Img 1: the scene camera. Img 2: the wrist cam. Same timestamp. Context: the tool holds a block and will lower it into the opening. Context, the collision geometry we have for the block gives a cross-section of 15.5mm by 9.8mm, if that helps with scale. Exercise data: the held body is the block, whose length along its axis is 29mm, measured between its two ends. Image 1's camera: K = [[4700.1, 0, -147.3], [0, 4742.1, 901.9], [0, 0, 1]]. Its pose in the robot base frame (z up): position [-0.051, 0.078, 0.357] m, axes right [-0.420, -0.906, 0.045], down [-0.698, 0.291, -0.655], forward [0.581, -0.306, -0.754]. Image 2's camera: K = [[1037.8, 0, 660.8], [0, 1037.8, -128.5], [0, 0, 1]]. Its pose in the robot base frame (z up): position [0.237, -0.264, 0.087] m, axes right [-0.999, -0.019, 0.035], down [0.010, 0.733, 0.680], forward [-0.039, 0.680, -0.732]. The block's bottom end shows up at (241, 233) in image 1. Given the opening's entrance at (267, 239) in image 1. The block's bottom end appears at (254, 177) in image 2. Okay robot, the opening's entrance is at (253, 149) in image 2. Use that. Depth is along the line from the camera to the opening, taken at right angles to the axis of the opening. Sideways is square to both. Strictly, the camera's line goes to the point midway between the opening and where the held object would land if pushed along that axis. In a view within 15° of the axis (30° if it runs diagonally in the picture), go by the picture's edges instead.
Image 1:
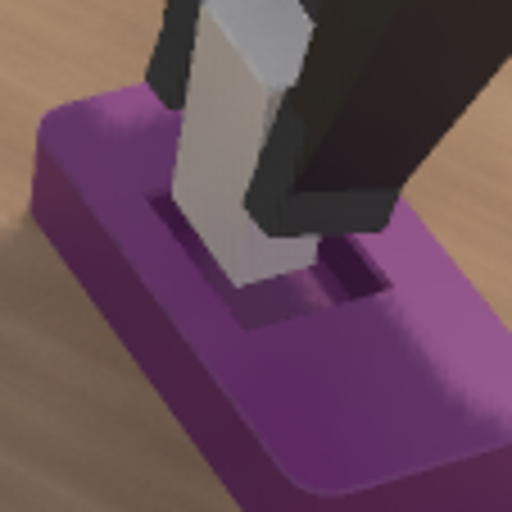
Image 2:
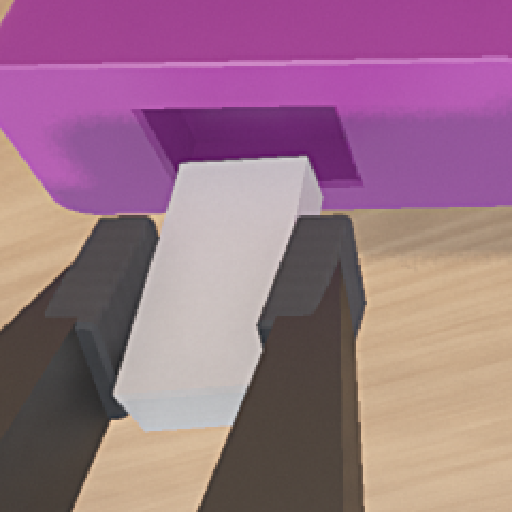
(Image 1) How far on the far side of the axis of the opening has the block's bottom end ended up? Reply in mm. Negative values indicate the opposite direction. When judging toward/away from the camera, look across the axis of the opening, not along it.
-1.8

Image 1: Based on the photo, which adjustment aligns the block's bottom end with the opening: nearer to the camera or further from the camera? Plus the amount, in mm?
1.8 mm further

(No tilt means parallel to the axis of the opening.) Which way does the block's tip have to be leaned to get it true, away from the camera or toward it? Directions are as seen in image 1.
Toward
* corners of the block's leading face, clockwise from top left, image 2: (187, 162), (304, 155), (318, 192), (206, 198)
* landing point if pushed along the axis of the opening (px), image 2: (258, 164)

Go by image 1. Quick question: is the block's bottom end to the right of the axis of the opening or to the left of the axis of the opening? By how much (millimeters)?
2.9 mm left

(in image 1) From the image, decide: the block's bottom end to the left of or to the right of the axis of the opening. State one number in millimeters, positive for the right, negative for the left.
-2.9
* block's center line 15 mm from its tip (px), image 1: (259, 131)

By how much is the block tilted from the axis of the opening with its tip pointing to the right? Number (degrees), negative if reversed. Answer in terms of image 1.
-1
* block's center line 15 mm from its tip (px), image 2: (228, 290)
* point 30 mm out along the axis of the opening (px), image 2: (182, 394)

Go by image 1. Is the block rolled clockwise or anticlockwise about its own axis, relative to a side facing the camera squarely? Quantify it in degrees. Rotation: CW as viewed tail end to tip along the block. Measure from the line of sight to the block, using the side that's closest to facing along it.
35° anticlockwise

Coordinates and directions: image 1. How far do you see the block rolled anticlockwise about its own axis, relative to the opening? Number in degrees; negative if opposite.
0
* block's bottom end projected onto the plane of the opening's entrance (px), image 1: (239, 246)
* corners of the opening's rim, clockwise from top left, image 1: (148, 194), (287, 156), (387, 285), (246, 326)
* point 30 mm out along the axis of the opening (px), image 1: (298, 24)
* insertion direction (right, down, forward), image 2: [-0.04, -0.68, 0.73]
